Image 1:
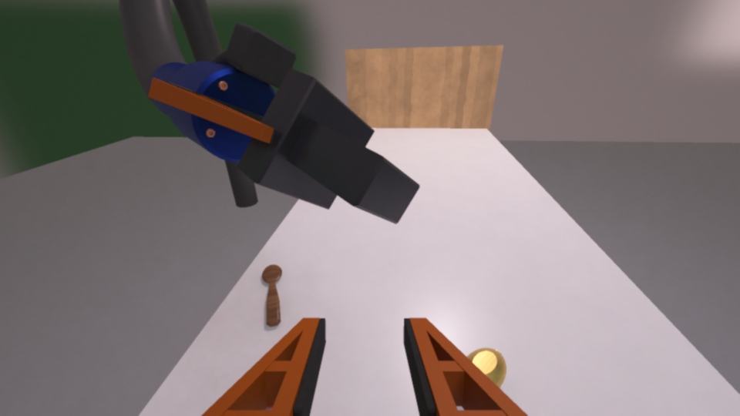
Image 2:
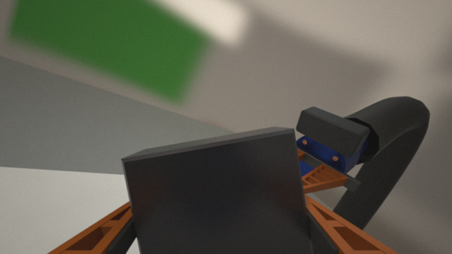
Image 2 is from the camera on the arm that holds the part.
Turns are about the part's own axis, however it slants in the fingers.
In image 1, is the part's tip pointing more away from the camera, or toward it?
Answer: Toward
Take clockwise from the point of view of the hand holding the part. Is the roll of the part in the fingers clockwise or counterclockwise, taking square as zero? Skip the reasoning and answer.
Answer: Counterclockwise
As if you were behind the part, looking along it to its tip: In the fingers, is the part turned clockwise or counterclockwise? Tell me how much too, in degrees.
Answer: Counterclockwise, 9.7°
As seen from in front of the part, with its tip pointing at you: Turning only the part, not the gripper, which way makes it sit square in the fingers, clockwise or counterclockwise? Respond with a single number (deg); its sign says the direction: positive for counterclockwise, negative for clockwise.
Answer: 9.7
